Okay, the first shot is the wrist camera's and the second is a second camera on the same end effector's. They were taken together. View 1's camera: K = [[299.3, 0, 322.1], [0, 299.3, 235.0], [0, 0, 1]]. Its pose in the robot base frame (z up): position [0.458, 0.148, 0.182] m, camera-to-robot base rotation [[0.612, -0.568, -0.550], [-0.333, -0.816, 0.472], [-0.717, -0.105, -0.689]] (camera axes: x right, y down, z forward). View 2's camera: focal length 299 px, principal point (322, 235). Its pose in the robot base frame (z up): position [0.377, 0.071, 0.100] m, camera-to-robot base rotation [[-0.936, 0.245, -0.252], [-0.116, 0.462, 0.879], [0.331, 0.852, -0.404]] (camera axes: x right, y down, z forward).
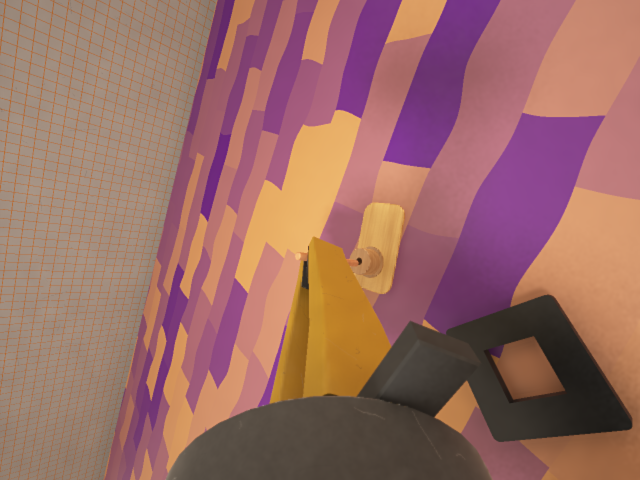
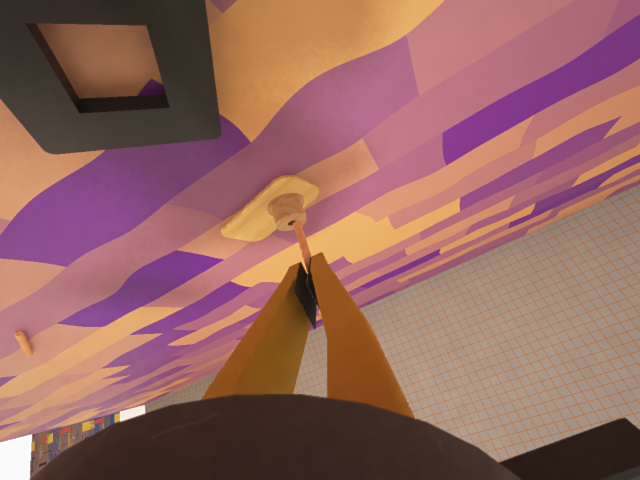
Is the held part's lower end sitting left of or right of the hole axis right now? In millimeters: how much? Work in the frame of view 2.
right, 3 mm
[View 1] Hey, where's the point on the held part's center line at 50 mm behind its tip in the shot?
(303, 256)
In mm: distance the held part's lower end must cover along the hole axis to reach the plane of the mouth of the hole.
0 mm
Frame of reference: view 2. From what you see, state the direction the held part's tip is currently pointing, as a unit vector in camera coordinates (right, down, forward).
[-0.29, -0.87, 0.40]
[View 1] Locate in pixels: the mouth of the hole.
(359, 261)
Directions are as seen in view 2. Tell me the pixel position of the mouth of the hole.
(292, 223)
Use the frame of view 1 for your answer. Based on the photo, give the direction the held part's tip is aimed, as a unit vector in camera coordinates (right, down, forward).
[0.70, 0.15, 0.70]
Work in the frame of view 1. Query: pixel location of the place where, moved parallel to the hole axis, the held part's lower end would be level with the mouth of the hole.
(356, 263)
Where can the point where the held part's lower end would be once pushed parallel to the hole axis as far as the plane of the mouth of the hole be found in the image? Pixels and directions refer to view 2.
(296, 221)
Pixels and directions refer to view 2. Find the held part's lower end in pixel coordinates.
(296, 222)
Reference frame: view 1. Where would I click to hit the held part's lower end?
(356, 263)
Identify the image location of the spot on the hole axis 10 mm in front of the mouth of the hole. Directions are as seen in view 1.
(349, 260)
